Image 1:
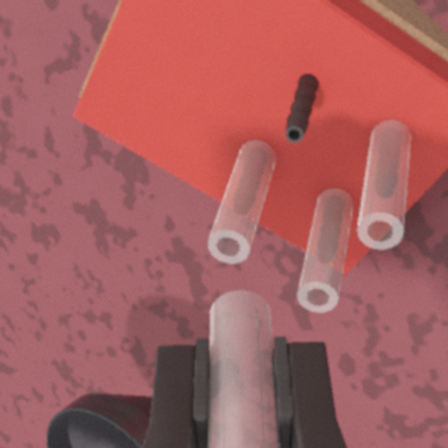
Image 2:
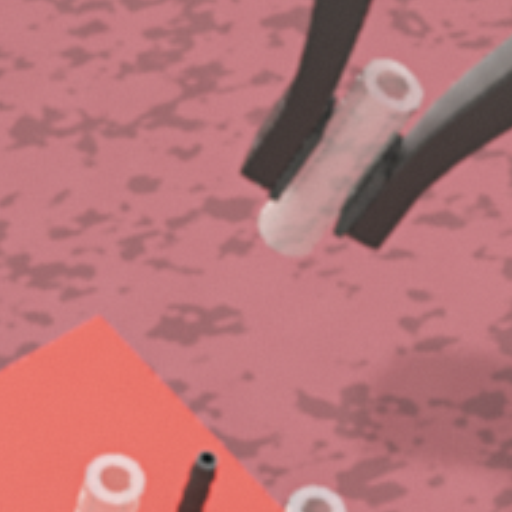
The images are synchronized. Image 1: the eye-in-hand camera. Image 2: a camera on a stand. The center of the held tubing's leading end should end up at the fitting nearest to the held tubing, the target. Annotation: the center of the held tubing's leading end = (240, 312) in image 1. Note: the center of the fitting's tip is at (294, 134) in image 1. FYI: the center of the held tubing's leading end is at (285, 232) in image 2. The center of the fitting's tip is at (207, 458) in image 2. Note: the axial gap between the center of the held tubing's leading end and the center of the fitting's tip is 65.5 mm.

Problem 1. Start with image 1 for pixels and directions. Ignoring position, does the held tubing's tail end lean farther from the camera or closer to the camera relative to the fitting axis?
Closer
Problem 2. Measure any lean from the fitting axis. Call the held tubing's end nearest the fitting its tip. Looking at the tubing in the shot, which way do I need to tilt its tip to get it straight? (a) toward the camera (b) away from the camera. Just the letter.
a
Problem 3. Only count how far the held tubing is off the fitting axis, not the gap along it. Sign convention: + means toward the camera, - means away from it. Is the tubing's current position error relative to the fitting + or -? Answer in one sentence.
The error is +.
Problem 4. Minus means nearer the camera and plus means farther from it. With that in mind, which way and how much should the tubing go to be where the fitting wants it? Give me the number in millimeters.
+3.8 mm
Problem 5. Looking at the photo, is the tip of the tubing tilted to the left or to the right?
To the left.
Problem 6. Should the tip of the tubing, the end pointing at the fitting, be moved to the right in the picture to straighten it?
Yes
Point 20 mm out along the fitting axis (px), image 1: (280, 183)
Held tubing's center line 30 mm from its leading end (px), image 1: (243, 443)
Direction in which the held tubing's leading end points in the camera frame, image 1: [-0.02, -0.69, 0.73]
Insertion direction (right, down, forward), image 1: [0.19, -0.73, 0.66]
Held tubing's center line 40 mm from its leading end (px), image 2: (391, 88)
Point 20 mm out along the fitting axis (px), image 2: (227, 399)
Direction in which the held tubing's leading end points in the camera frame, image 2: [-0.44, 0.53, 0.72]
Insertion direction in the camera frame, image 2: [-0.23, 0.56, 0.79]
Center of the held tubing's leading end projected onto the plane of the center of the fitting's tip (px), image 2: (214, 443)
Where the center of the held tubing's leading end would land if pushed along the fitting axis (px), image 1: (294, 119)
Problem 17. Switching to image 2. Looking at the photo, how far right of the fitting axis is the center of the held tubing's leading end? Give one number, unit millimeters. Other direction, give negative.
0.2
